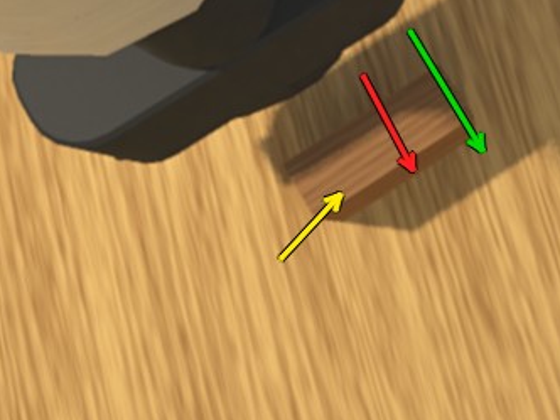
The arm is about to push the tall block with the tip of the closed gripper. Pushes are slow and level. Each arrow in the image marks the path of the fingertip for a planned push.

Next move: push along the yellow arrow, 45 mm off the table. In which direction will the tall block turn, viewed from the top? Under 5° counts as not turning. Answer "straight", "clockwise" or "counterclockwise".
straight
